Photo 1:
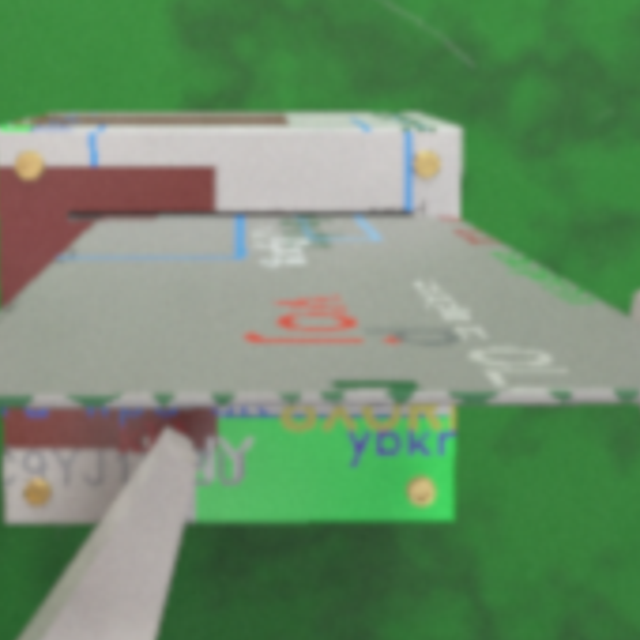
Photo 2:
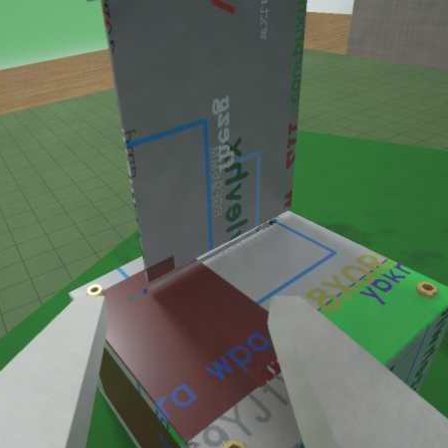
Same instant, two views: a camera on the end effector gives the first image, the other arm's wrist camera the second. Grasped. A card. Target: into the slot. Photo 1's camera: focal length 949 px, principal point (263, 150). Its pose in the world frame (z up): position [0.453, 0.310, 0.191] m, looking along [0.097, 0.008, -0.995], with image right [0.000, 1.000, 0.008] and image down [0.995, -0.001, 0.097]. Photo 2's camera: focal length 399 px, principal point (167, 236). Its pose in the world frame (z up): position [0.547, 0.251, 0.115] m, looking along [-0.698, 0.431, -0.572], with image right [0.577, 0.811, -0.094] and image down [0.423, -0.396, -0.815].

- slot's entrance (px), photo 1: (242, 215)
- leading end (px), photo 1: (278, 219)
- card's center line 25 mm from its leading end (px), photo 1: (286, 245)
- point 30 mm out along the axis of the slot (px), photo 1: (238, 254)
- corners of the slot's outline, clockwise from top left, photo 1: (72, 210), (411, 209), (411, 219), (72, 220)
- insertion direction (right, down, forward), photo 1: [-0.01, -0.10, 1.00]
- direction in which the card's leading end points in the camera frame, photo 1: [-0.03, -0.06, 1.00]
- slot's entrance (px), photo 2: (210, 255)
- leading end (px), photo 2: (226, 242)
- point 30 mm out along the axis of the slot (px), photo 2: (206, 157)
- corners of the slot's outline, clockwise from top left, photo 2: (129, 297), (273, 219), (277, 221), (133, 300)
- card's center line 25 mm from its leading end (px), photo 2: (224, 160)
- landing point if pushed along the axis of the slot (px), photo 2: (226, 248)
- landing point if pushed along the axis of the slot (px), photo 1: (277, 216)
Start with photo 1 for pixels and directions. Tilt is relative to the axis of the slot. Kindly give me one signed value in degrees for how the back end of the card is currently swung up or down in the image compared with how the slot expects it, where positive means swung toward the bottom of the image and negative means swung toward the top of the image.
-2°
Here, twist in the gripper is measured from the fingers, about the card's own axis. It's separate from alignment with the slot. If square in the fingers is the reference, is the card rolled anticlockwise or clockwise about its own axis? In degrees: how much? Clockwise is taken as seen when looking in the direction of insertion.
0 degrees
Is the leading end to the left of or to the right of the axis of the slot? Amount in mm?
5.6 mm right
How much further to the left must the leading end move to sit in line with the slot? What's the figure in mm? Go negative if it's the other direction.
+5.6
